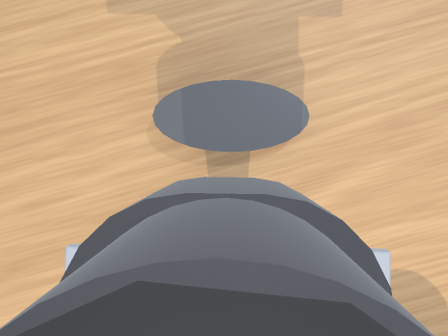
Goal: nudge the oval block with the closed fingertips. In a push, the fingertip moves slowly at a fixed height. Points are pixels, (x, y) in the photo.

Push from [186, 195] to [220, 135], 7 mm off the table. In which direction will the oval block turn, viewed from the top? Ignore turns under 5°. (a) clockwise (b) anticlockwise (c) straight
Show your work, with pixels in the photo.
In the photo, it goes mostly up.
The center of mass is at [231, 117].
The push's line passes through the center of mass.
Pushing up, through the center of mass, slides it with almost no turn.
Answer: c
